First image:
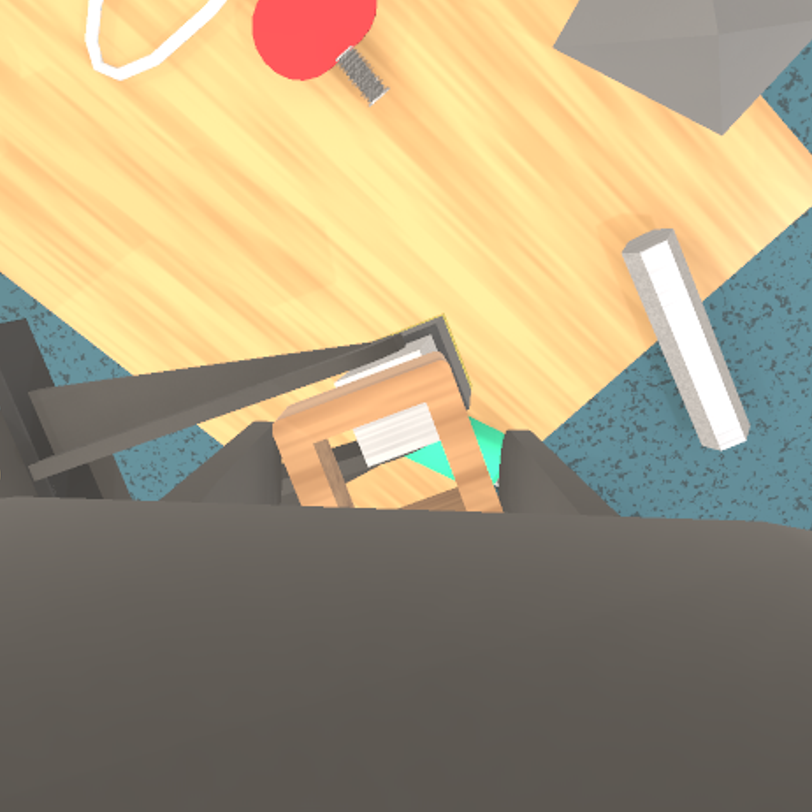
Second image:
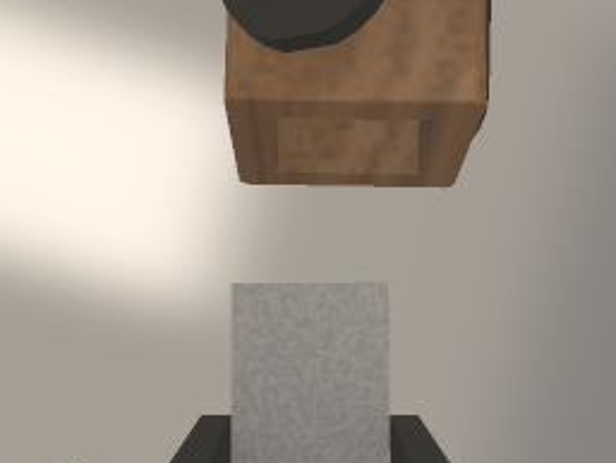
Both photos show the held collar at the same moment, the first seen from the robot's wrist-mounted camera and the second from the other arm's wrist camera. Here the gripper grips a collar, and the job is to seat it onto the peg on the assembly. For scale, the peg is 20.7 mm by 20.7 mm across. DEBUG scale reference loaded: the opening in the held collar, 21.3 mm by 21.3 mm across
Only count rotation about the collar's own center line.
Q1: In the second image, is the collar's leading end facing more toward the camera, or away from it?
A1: Toward
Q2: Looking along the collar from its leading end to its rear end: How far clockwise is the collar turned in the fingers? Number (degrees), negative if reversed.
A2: 22
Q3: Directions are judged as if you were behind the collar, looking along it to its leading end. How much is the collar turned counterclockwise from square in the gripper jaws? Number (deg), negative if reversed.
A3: 22
